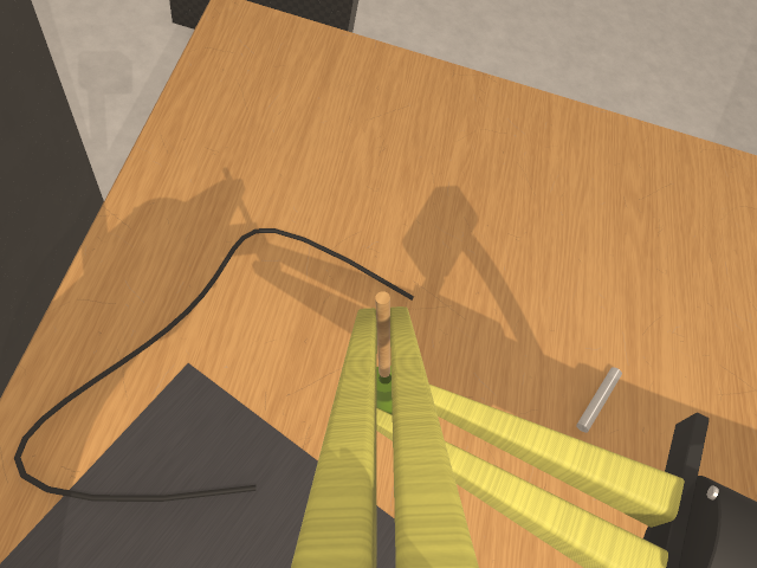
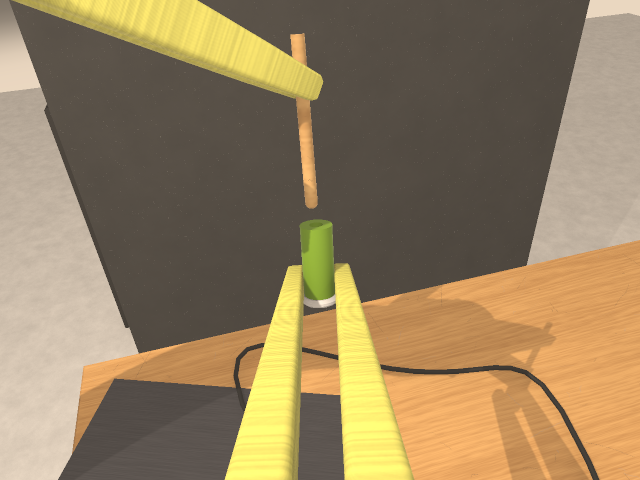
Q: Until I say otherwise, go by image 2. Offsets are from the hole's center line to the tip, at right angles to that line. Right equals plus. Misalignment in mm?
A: -1.1 mm

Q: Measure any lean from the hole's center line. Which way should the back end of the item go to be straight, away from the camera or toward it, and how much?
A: Away from the camera, 2.3 degrees.
